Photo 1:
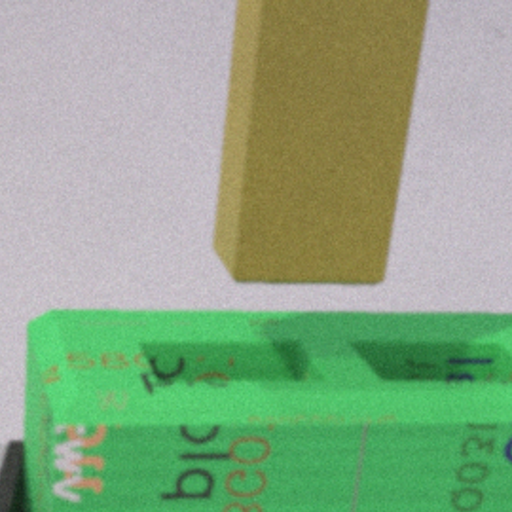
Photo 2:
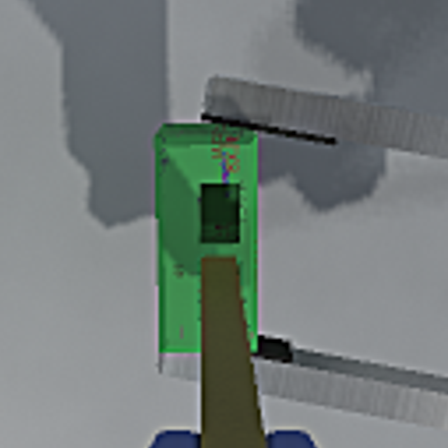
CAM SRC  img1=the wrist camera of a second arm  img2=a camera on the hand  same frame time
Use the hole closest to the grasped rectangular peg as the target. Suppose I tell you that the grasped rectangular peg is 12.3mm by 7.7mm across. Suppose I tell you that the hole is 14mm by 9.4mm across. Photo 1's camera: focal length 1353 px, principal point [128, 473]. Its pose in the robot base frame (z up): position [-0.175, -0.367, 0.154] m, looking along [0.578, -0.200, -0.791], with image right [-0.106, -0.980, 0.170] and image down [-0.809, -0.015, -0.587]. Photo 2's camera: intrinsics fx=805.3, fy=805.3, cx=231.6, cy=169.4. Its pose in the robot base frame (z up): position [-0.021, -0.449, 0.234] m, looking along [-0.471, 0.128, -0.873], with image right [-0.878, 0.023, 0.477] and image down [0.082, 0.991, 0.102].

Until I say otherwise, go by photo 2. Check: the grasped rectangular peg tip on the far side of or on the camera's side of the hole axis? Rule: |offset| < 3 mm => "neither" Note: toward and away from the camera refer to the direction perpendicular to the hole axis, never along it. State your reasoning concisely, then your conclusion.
Photo 2: tip at [218, 282], hole at [219, 291]
Photo 1: tip at [295, 270], hole at [231, 359]
Let g be the gap along the axis, d the offset away from photo 2's camera, and s the offset to the right in photo 2
s ≈ -0.4 mm
In photo 2 it looks -2.0 mm out along the axis: 0.31 g + 0.95 d = -2.0
In photo 1 it looks 7.6 mm out along the axis: 0.94 g - 0.07 d - 0.34 s = 7.6
Solving: g = 7.6 mm, d = -4.6 mm
So: camera's side
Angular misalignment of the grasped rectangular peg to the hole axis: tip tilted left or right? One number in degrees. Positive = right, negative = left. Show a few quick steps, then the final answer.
Tip at [218, 282]
50 mm back along its center line: [225, 378]
If it were straight, that would be at [213, 377]
The difference has a component of 12.3 px right
At about 6.25 px/mm, that's 12.3 / 6.25 = 2.0 mm
Its tail end leans asin(2.0 / 50) = 2° that way, so its tip points left
So: -2
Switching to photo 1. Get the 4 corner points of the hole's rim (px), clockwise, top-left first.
[138, 339], [298, 340], [330, 380], [158, 380]
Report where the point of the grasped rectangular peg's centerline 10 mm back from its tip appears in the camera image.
[311, 146]
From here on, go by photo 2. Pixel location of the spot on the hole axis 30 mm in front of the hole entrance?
[217, 340]
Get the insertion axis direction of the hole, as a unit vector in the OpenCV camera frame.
[0.00, -0.17, 0.99]
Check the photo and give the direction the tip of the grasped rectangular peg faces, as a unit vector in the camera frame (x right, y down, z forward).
[-0.04, -0.17, 0.99]
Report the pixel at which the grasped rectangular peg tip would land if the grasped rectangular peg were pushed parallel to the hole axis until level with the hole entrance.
[218, 272]
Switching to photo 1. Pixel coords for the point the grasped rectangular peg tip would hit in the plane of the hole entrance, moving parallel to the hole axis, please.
[285, 358]
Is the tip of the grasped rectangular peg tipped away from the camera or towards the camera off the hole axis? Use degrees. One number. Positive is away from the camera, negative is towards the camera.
2
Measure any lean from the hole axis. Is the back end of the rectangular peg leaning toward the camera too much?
Yes
